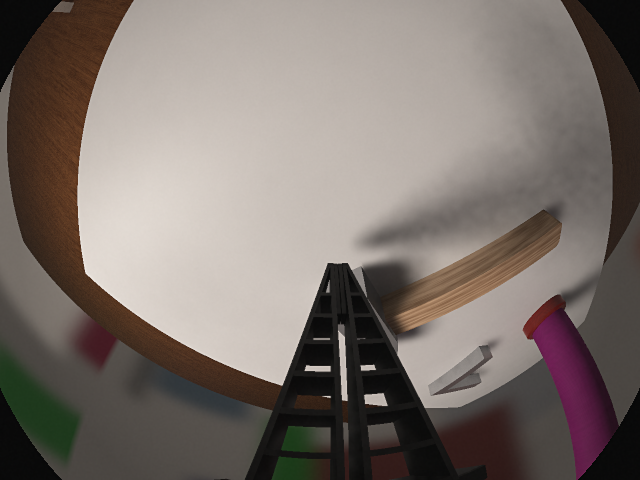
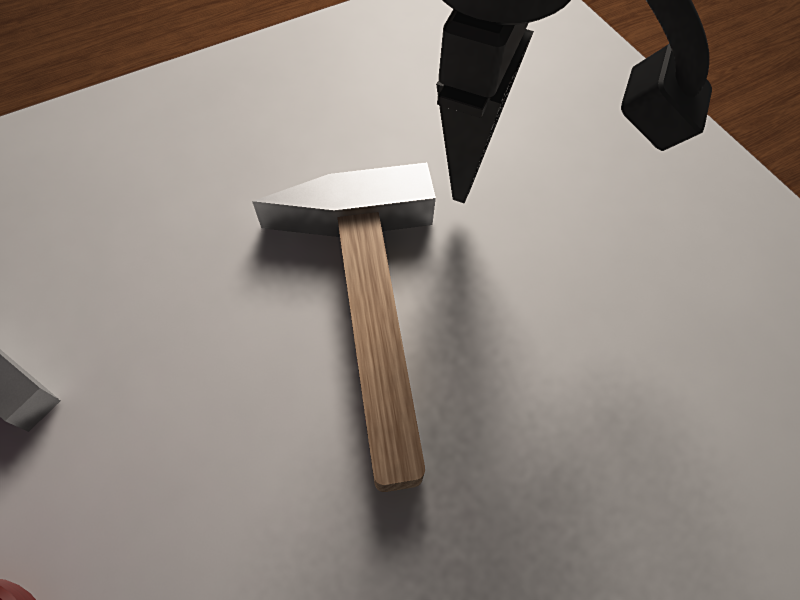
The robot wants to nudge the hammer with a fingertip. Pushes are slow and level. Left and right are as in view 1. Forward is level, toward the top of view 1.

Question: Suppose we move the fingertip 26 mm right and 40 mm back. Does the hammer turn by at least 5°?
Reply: No.

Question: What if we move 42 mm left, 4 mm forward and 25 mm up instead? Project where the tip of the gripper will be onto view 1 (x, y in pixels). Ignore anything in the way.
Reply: [255, 293]

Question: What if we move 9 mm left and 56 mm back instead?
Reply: [322, 323]
